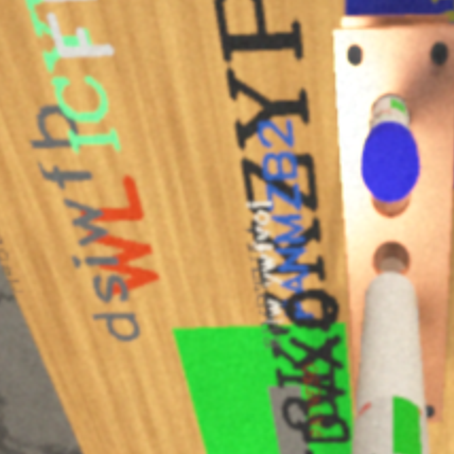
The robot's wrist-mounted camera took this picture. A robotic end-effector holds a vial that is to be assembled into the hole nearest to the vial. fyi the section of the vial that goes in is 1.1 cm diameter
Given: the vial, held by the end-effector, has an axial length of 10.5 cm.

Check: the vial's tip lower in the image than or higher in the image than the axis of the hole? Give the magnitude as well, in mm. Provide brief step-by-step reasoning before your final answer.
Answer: Tip at (390, 298), hole at (390, 195)
Gap along the axis ≈ 80.2 mm
Pushed straight in, it lands at (389, 197)
Its miss has a component of 2.1 px toward the bottom of the picture
Scale that way ≈ 3.73 px/mm
Offset = 2.1 / 3.73 = 0.6 mm
So: lower, 0.6 mm
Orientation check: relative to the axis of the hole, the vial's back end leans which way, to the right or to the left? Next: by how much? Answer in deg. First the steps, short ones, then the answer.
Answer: Tip at (390, 298)
50 mm back along its center line: (390, 421)
If it were straight, that would be at (391, 421)
The difference has a component of 0.5 px to the left
At about 6.52 px/mm, that's 0.5 / 6.52 = 0.1 mm
Its back end leans asin(0.1 / 50) = 0° that way
So: 0 degrees
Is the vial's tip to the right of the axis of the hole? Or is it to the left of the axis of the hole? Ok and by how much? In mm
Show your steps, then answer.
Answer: Tip at (390, 298), hole at (390, 195)
Gap along the axis ≈ 80.2 mm
Pushed straight in, it lands at (389, 197)
Its miss has a component of 0.8 px to the left
Scale that way ≈ 3.3 px/mm
Offset = 0.8 / 3.3 = 0.2 mm
So: left, 0.2 mm
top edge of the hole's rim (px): (390, 171)
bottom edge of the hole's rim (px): (390, 218)
